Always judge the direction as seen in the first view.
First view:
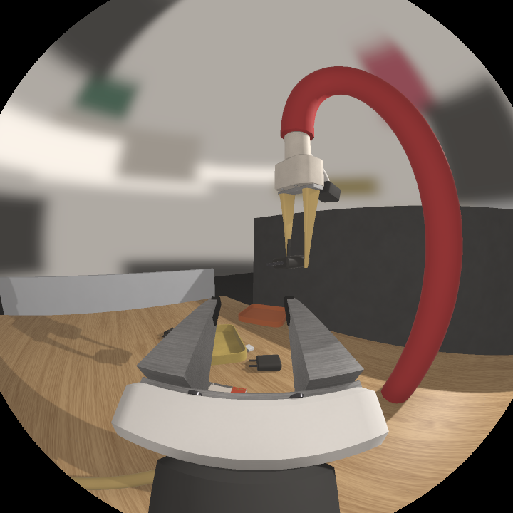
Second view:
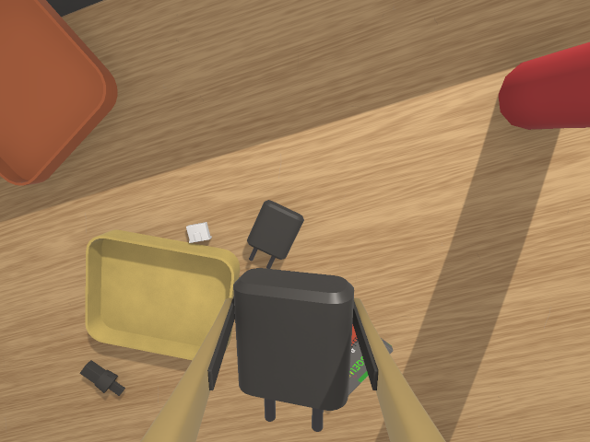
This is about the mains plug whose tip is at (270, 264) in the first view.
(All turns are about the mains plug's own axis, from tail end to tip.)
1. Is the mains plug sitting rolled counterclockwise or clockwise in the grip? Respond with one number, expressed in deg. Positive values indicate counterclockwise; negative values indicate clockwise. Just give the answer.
14

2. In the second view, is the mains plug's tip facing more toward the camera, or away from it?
Away
